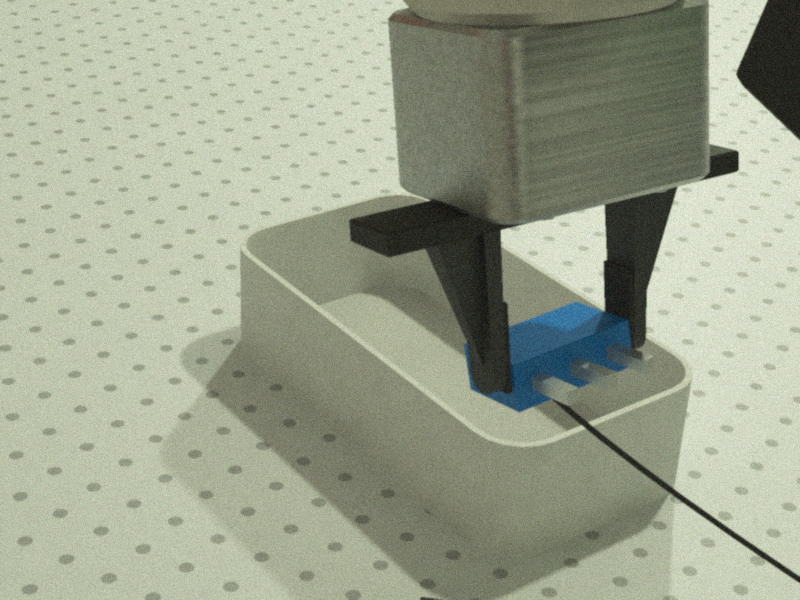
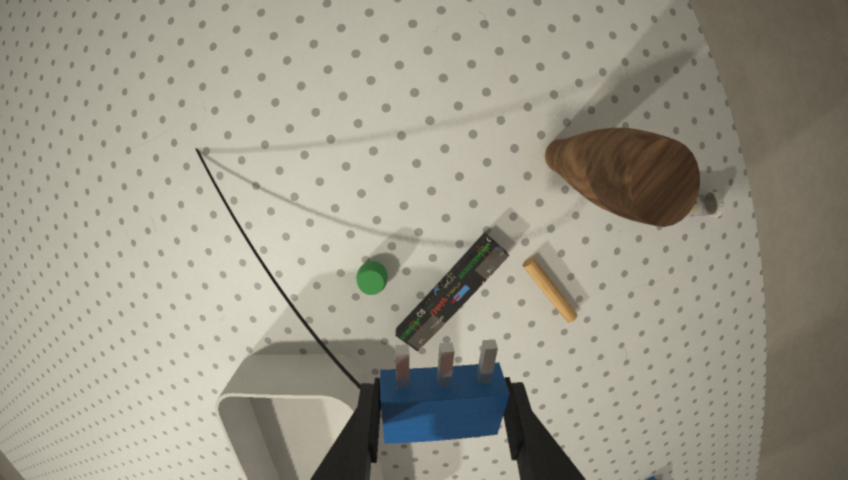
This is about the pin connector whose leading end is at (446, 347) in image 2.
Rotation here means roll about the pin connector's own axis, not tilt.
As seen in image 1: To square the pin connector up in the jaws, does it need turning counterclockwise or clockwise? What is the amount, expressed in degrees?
clockwise, 5°
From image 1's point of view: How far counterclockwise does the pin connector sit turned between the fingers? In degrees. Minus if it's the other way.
5
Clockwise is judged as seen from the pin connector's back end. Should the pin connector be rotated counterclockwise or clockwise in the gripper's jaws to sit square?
counterclockwise
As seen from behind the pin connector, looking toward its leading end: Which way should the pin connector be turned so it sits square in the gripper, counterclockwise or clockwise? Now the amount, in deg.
counterclockwise, 5°
